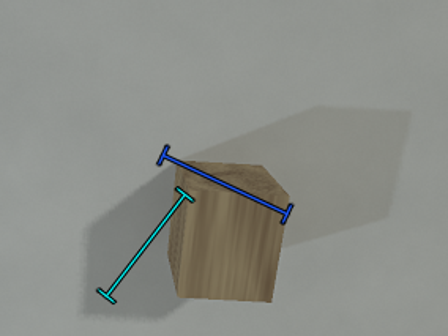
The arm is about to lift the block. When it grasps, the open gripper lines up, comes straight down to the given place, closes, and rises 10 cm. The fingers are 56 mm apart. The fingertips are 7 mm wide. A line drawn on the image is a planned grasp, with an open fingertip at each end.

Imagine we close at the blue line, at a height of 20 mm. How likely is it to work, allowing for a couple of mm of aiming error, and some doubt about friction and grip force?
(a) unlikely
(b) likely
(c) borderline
b
